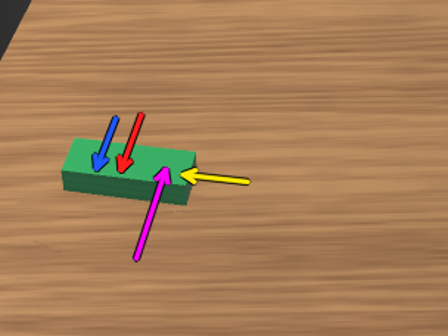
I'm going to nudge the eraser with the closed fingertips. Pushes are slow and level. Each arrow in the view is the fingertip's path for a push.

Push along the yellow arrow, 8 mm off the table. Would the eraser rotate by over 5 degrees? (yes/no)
no
